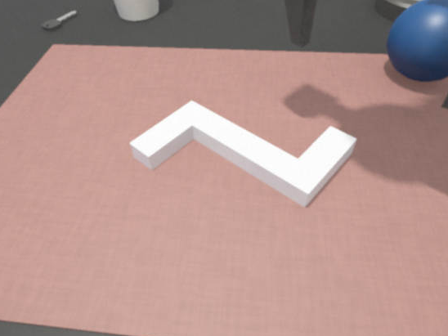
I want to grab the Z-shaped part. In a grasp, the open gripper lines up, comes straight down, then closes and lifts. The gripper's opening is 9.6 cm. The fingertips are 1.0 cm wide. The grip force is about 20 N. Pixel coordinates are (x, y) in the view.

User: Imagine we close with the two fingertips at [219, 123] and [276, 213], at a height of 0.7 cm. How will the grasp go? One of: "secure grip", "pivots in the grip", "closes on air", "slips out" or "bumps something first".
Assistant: bumps something first
